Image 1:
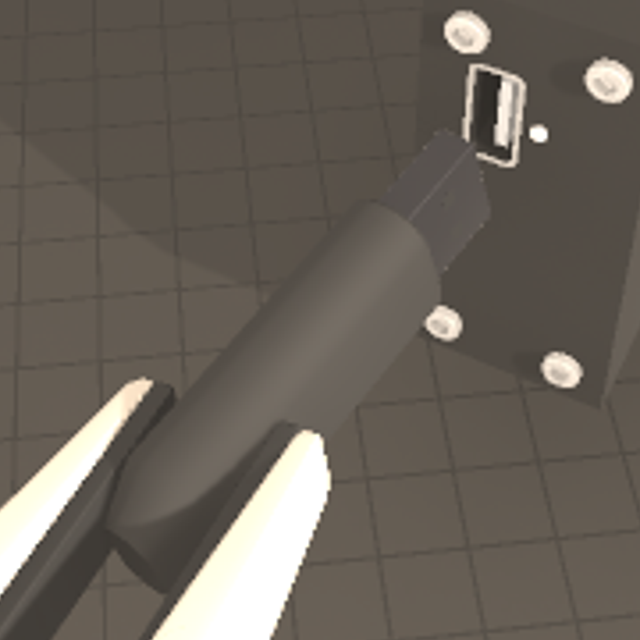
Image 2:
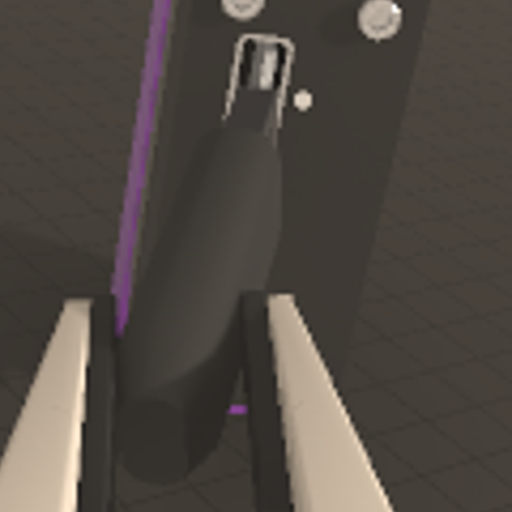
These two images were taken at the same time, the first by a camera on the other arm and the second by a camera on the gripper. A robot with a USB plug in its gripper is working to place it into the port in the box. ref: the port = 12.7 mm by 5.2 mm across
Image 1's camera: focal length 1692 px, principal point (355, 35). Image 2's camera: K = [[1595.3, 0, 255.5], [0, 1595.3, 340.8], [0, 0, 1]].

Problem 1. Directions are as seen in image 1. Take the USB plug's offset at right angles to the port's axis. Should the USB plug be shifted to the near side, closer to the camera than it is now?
Yes
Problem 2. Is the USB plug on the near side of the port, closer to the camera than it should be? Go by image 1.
No
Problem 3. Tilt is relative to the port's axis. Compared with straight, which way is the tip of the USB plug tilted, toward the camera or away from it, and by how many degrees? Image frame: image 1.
Toward the camera, 14°
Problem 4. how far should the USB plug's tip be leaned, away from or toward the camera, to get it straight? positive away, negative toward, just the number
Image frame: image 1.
+14°
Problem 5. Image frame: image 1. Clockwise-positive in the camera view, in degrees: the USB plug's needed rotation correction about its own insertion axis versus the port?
10°
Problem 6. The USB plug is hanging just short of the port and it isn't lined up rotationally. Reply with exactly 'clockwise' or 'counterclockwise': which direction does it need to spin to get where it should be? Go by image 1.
clockwise
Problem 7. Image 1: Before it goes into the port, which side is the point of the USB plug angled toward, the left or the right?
It's angled toward the right.
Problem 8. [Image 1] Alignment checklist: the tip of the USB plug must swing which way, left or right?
left
